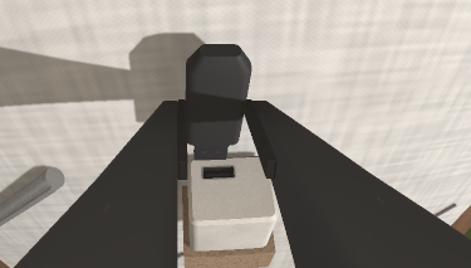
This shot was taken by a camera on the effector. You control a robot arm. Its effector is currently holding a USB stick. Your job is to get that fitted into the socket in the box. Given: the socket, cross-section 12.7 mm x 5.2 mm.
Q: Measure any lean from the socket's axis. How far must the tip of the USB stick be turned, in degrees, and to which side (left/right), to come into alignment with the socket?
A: 2 degrees, right
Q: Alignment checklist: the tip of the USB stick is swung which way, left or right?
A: left
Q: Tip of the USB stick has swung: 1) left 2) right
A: 1
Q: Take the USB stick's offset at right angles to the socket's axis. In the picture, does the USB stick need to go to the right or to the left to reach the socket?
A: It needs to go to the right.
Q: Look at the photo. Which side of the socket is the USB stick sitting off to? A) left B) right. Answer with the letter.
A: A
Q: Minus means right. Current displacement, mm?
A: 4 mm
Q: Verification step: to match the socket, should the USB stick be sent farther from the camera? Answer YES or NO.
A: YES
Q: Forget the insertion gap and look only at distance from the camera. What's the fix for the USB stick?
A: Move it away from the camera.
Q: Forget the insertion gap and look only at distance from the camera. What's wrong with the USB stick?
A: Too close to the camera.
